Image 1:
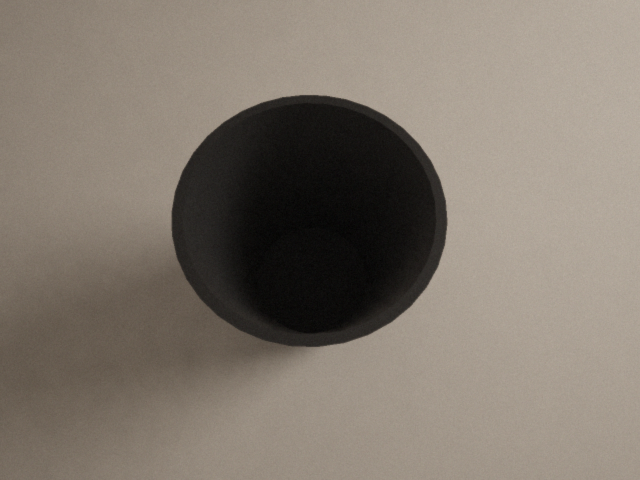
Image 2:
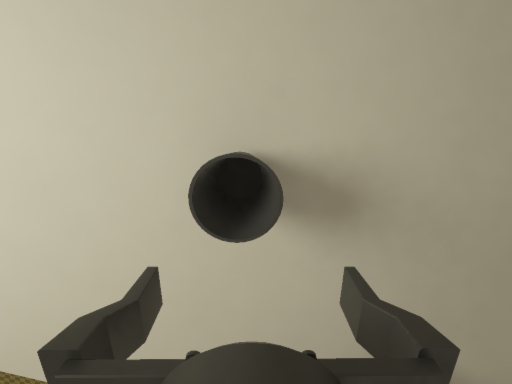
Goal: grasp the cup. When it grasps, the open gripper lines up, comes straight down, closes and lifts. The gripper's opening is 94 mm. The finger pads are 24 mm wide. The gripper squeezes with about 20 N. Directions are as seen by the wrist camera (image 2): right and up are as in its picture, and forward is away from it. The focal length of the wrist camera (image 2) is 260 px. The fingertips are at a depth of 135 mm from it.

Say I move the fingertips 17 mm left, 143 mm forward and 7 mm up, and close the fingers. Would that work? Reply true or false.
false

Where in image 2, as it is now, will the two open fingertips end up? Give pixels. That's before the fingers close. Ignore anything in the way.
(194, 230) and (282, 230)

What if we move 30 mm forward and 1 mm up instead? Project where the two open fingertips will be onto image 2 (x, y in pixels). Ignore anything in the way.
(177, 268) and (326, 268)
